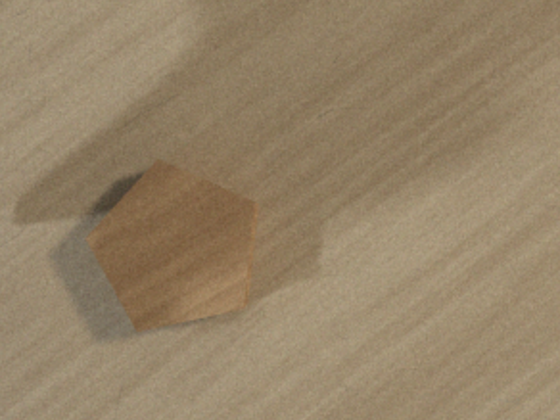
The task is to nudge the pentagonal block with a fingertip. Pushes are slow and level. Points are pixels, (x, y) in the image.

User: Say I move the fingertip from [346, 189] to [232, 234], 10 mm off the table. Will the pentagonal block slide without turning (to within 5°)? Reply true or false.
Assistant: true
